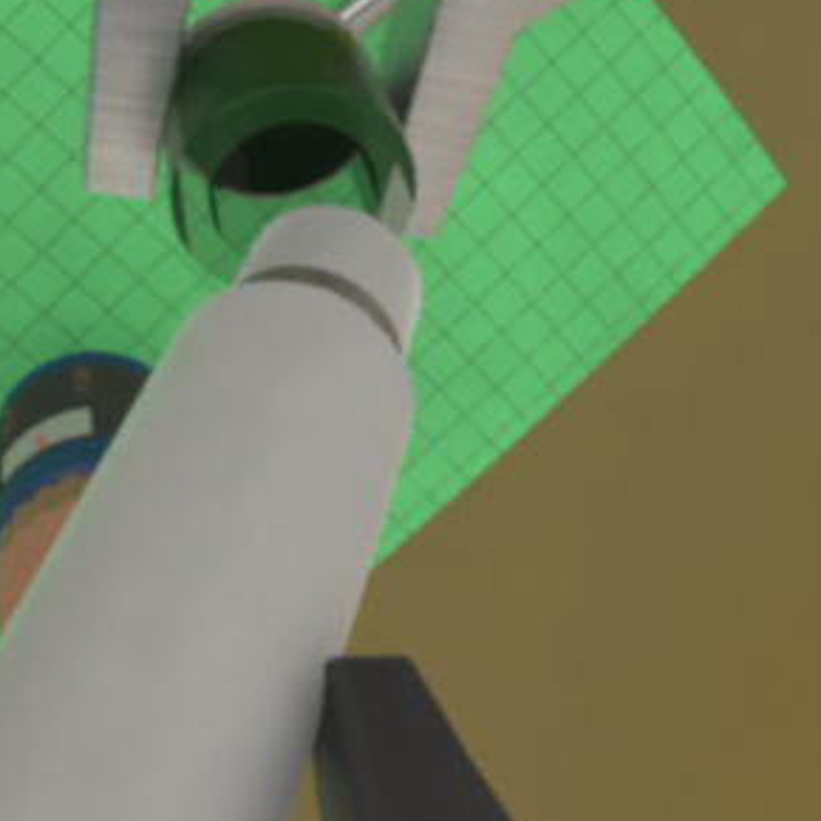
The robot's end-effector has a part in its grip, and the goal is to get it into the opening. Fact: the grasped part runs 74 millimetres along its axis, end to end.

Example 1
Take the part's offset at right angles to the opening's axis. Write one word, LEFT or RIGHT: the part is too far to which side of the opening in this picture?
RIGHT
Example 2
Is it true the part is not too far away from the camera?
No
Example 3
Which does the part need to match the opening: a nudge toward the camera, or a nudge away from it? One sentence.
It needs a nudge toward the camera.
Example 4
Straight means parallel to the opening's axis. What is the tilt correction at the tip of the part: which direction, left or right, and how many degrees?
Left, 19.6°
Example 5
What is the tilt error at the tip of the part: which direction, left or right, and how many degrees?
Right, 19.6°
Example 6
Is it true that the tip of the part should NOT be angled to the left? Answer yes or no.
no
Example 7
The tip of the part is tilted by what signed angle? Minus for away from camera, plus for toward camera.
-8.6°
